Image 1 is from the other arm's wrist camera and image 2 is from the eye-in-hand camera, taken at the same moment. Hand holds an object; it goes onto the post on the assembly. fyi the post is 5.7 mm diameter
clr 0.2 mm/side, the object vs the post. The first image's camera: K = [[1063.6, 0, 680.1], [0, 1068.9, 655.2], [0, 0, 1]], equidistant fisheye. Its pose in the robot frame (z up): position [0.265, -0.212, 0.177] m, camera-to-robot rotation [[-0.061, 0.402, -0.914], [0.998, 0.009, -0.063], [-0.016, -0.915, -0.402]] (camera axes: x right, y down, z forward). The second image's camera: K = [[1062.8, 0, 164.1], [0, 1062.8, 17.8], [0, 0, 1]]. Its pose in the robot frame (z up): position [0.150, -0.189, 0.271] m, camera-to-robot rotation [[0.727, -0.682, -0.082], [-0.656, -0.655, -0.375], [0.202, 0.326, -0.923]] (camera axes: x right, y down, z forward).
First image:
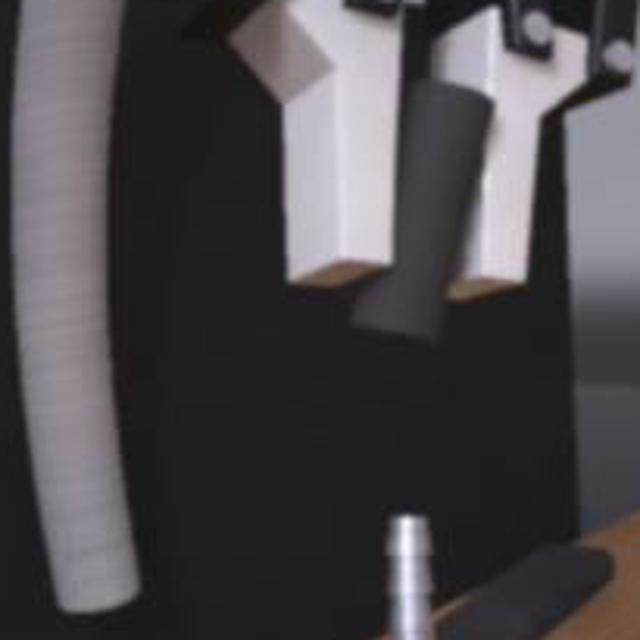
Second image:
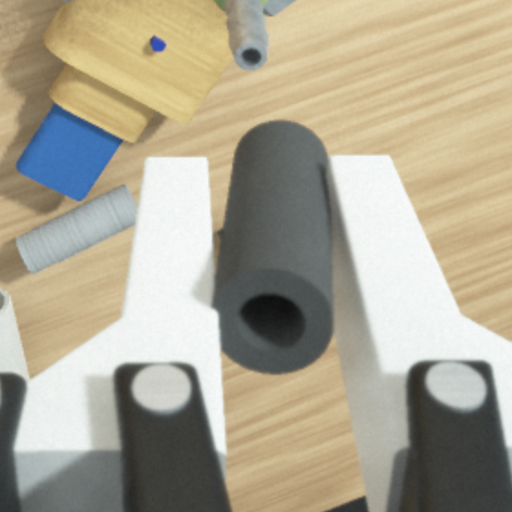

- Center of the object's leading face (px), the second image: (281, 162)
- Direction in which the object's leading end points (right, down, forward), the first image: [-0.22, 0.96, 0.17]
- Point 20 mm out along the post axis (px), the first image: (408, 356)
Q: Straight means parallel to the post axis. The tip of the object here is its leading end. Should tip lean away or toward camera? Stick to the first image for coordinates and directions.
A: toward
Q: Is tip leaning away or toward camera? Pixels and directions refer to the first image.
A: away
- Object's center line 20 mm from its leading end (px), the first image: (430, 181)
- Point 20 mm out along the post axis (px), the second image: (263, 145)
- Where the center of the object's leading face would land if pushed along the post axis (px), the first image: (393, 518)
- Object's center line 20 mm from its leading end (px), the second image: (275, 253)
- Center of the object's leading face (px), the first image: (393, 335)
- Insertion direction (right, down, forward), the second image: [-0.01, -0.49, 0.87]
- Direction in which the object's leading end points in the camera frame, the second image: [0.13, -0.33, 0.94]
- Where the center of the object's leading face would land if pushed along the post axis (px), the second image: (264, 60)
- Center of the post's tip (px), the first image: (408, 518)
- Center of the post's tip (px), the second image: (250, 56)
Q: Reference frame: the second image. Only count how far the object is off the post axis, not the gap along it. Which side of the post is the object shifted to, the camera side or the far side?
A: The far side, 0.8 mm.
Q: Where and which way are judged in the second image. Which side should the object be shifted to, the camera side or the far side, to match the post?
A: The camera side, 0.8 mm.
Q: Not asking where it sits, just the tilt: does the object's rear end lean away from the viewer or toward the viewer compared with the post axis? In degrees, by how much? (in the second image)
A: 11.5 deg toward
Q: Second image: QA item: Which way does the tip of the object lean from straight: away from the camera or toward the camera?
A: The tip leans 11.5° away from the camera.
